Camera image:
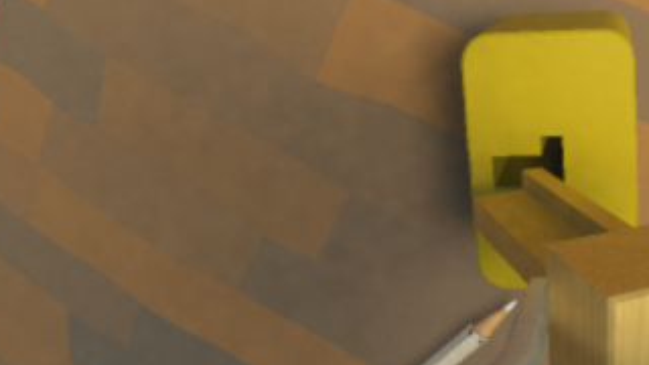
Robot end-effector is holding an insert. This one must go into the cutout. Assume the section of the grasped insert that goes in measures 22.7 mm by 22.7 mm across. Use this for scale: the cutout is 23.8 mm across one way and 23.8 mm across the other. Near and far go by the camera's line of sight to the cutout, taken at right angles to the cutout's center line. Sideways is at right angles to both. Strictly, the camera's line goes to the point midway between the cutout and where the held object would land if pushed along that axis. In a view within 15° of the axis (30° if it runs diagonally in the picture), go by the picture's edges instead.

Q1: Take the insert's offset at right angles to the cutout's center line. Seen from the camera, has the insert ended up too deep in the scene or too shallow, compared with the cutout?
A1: Too deep
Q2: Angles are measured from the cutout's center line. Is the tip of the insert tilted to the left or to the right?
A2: The tip is tilted to the left.
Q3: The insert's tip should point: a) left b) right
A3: b
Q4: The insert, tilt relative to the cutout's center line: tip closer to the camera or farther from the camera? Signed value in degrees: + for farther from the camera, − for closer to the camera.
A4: +13.0
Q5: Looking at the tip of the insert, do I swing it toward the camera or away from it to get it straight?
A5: Toward
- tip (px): (507, 206)
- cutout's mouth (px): (528, 171)
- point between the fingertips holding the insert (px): (642, 299)
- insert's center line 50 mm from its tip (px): (573, 263)
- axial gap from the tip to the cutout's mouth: 14.7 mm
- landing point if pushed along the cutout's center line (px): (513, 190)
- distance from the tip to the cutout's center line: 8.5 mm
